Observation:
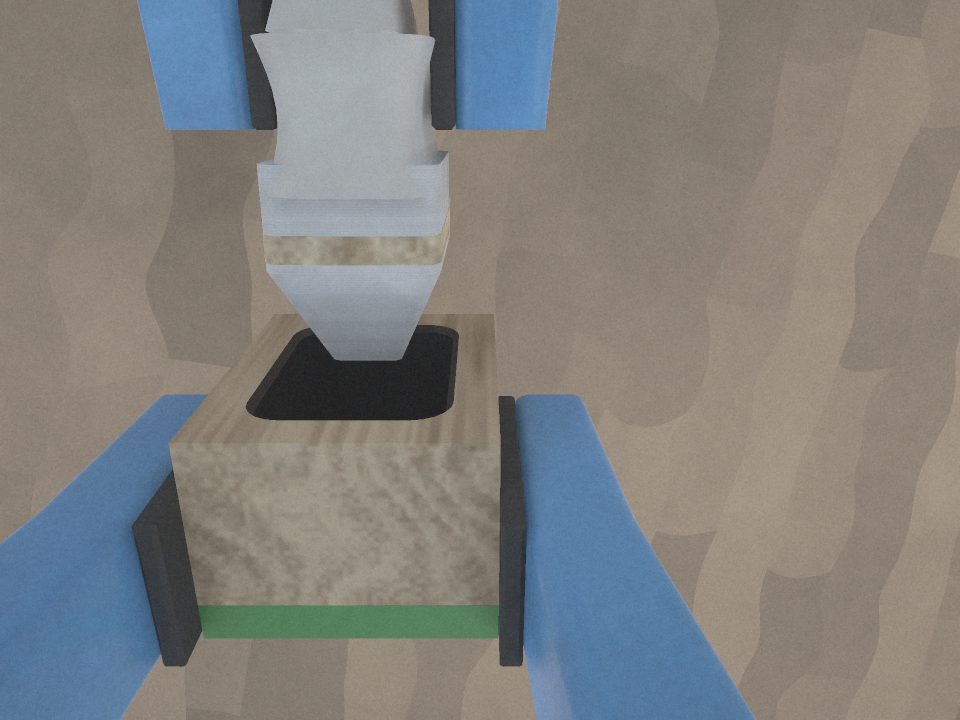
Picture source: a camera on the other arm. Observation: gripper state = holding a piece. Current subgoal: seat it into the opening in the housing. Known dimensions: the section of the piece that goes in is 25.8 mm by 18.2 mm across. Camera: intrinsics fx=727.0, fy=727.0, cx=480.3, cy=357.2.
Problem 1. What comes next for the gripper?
Swing the piece's rear end 3 degrees nearer to the camera, pivoting on its tip. Move the piece 1.3 mm to the left and 1.8 mm further from the camera. Then push it straight in.
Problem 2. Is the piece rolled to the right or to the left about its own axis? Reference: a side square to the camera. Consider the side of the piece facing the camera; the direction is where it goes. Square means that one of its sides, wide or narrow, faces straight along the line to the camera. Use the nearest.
Left
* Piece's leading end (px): (373, 345)
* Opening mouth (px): (364, 365)
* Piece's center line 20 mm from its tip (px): (366, 180)
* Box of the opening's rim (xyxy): [244, 326, 453, 416]
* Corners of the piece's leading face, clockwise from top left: (349, 331), (410, 332), (401, 360), (332, 360)
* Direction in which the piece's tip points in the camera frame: [0.00, 0.95, 0.33]
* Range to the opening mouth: 9.4 cm
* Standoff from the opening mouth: 3.4 mm
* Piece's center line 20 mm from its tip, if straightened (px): (364, 181)
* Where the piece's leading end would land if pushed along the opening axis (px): (375, 370)
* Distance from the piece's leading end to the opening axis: 2.2 mm
